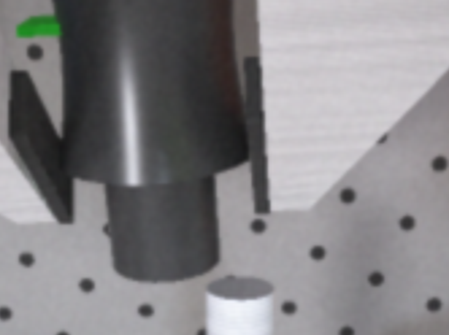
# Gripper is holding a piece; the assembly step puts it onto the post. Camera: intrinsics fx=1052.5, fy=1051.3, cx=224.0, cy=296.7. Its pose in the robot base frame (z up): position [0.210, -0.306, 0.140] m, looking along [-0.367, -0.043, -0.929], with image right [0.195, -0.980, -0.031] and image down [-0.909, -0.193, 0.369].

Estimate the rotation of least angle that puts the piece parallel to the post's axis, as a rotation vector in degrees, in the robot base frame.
[0, 1, -3]
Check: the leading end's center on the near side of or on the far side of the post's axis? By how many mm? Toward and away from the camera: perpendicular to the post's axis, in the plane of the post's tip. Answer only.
0.7 mm to the far side
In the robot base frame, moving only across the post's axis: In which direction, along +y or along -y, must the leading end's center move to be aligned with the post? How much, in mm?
7.4 mm -y
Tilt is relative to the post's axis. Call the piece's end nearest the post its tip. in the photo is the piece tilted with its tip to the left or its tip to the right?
right
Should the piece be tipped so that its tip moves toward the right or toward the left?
Its tip should move toward the left.
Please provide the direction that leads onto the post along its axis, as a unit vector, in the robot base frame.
[-0.98, -0.20, 0.00]
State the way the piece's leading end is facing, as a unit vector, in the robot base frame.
[-0.97, -0.25, -0.02]
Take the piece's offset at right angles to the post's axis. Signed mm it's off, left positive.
7.6 mm
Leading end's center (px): (167, 263)
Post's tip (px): (240, 288)
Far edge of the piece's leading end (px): (168, 245)
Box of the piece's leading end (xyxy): [113, 245, 220, 284]
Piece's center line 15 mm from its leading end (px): (154, 121)
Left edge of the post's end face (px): (206, 288)
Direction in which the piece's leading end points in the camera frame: [0.06, 0.92, 0.38]
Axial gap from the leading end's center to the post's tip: 2.5 mm
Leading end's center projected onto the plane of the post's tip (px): (167, 286)
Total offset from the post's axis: 7.6 mm
